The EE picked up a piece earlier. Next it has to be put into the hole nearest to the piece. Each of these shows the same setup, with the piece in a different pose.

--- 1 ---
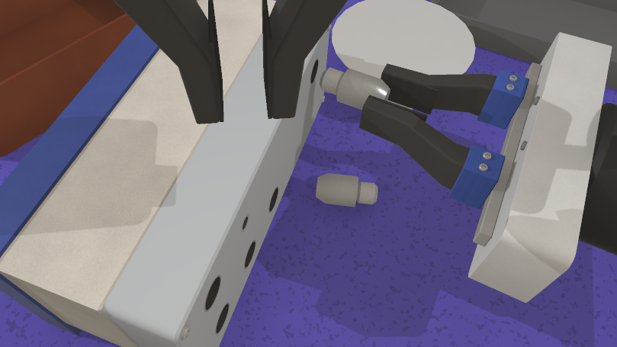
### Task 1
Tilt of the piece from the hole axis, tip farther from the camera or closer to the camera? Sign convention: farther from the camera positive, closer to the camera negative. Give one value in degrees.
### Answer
5.9
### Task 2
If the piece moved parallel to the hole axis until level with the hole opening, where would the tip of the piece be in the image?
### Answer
(313, 75)
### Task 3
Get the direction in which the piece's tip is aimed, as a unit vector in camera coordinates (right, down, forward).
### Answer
[-0.88, -0.37, 0.31]

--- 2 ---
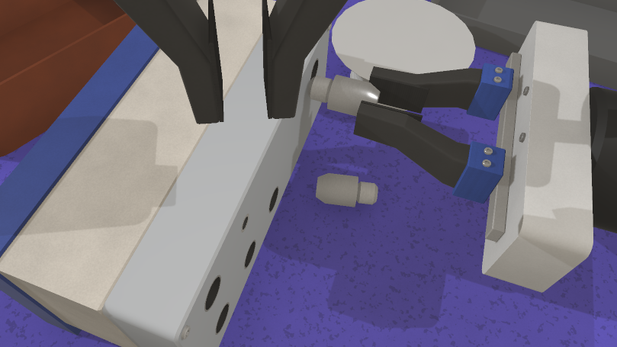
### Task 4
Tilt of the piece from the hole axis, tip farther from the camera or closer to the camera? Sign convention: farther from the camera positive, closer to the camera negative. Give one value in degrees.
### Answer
0.0
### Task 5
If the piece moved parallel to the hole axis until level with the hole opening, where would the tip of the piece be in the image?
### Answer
(308, 85)
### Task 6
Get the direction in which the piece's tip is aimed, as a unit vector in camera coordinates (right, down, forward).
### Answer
[-0.94, -0.27, 0.23]

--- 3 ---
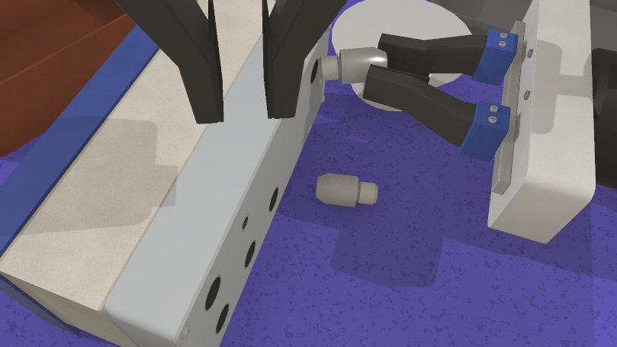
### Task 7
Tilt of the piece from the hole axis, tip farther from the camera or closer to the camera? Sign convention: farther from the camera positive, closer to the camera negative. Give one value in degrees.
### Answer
-10.9
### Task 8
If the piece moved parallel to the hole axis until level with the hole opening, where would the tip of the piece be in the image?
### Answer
(315, 68)
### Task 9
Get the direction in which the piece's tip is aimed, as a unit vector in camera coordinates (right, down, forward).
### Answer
[-0.99, 0.06, 0.10]

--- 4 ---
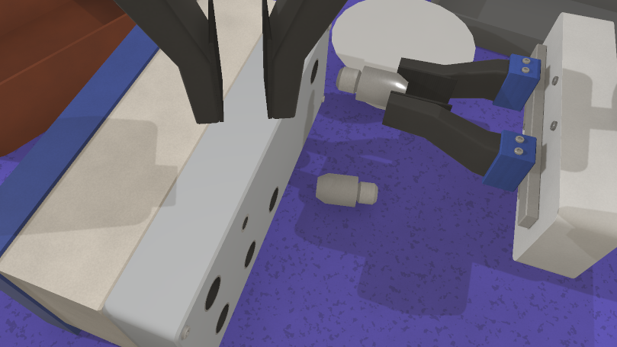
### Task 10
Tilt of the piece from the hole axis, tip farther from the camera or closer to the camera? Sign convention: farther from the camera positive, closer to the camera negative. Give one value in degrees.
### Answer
0.0
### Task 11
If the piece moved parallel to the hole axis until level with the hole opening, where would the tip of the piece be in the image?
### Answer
(314, 71)
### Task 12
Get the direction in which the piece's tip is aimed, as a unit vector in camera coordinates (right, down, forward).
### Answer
[-0.94, -0.27, 0.23]

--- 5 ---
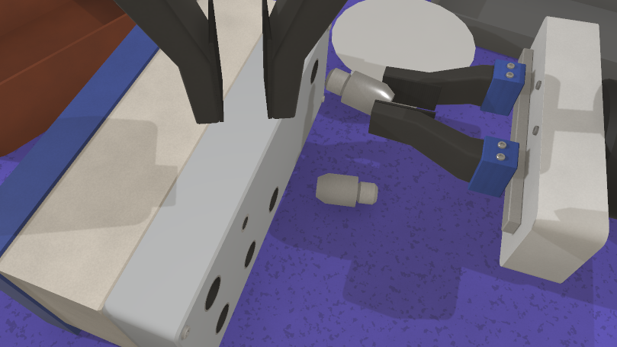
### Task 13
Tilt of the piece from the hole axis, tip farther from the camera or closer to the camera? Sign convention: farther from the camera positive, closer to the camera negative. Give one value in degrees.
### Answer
2.4
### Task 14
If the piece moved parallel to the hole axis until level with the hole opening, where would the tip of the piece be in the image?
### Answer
(314, 74)
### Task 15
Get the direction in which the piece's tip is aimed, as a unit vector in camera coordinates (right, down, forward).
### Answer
[-0.87, -0.44, 0.23]

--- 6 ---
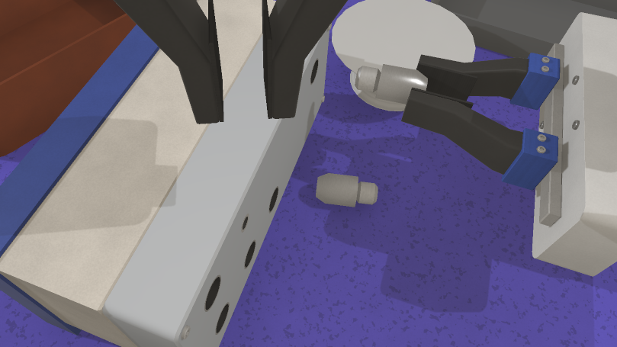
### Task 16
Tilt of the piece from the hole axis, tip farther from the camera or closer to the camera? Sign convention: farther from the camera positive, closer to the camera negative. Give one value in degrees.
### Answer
-3.1
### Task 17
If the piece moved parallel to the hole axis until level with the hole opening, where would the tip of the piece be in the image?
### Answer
(316, 67)
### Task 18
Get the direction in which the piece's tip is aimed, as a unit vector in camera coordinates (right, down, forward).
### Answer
[-0.96, -0.22, 0.19]

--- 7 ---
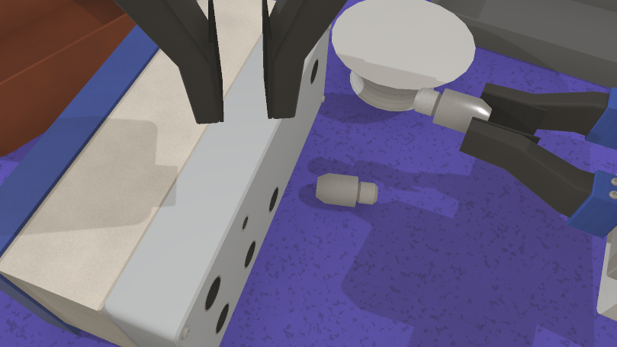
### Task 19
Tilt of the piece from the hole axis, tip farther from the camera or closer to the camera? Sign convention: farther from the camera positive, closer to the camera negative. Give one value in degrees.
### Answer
7.9
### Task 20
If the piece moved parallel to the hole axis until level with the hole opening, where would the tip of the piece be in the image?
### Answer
(314, 73)
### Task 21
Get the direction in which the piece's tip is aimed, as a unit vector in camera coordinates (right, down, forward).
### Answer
[-0.87, -0.35, 0.35]

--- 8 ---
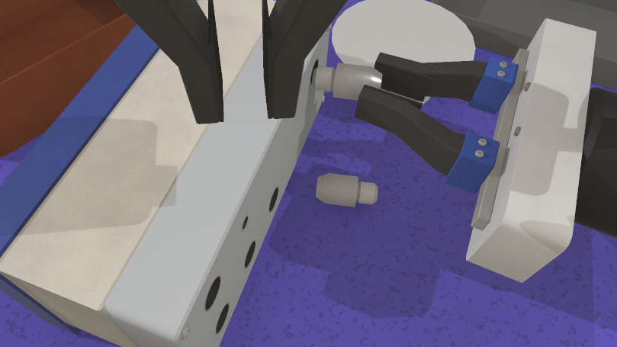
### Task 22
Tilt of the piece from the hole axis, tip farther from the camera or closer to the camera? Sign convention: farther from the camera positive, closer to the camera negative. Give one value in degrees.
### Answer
-2.9
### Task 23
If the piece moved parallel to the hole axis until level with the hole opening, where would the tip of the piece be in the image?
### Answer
(312, 77)
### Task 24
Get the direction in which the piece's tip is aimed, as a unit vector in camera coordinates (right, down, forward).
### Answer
[-0.97, -0.15, 0.20]
